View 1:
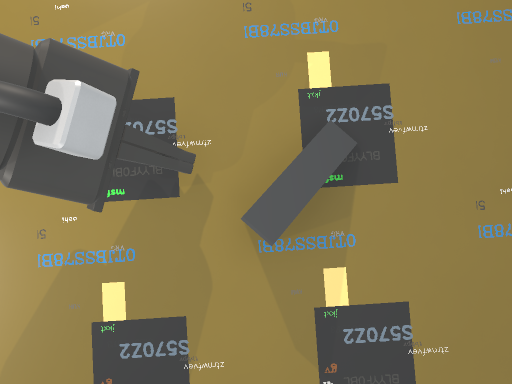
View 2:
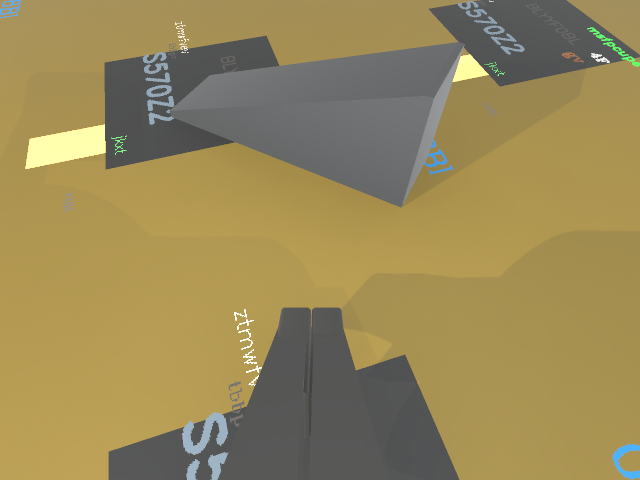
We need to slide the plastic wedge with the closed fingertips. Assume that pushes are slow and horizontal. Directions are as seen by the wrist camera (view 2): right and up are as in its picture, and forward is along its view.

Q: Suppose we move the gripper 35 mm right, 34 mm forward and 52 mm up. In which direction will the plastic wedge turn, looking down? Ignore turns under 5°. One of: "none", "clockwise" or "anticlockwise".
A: anticlockwise
